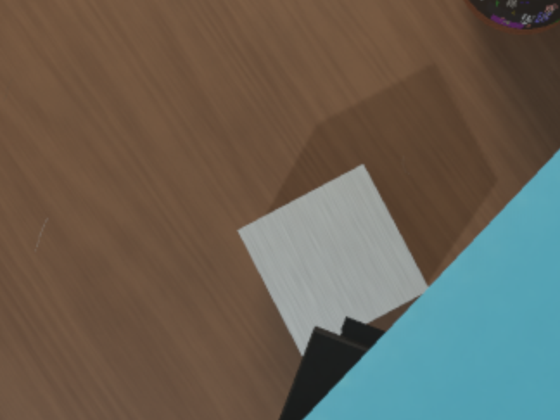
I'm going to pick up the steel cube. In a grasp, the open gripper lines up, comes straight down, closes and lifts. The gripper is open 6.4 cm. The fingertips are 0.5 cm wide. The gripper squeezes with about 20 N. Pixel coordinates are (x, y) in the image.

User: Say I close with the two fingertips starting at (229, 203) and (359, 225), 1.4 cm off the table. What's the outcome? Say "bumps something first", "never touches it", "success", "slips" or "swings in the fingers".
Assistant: bumps something first
